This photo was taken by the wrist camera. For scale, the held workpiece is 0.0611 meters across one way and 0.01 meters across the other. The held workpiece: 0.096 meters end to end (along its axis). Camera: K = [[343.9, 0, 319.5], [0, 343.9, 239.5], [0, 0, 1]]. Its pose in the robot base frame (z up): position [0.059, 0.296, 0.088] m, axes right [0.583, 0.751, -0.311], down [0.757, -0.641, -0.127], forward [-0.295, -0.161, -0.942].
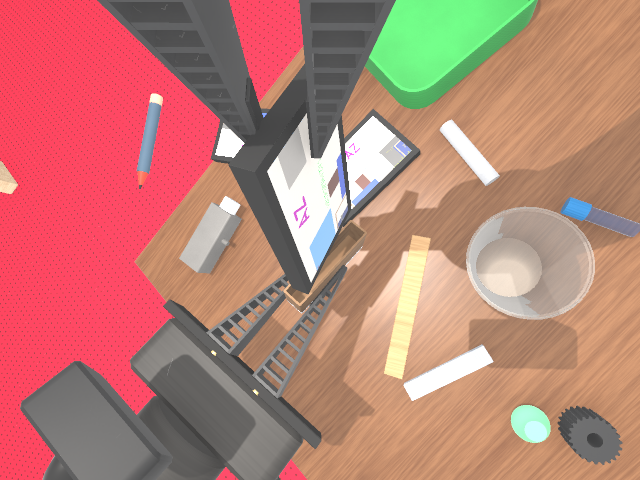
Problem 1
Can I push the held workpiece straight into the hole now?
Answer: No. Swing the held workpiece's tail end 9 deg right and 10 deg to the near side, pivoting on its leading end. Roll it 17 deg clockwise, as seen from its tail end. Shift the held workpiece 2 mm right and 2 mm to the near side. Then slide it straight in.

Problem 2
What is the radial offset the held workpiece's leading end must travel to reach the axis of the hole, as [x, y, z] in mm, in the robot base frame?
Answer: [2.9, 0.7, -0.3]

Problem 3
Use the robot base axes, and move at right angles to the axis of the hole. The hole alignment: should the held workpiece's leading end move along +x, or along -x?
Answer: +x

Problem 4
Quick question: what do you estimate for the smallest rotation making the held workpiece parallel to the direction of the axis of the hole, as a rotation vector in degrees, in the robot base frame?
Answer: [-1, 12, -5]

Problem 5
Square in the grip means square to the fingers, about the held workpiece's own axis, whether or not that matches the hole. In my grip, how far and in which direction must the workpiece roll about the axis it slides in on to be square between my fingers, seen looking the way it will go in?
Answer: 24° counterclockwise
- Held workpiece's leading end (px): (323, 246)
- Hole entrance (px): (326, 260)
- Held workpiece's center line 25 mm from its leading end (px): (317, 221)
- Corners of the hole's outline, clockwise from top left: (351, 221), (364, 232), (299, 303), (285, 290)
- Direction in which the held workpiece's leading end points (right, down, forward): [0.14, 0.52, 0.84]
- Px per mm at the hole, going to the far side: 1.5
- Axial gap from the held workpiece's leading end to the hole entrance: 22 mm
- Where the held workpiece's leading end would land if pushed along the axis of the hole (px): (323, 258)
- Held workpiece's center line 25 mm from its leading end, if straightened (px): (324, 229)
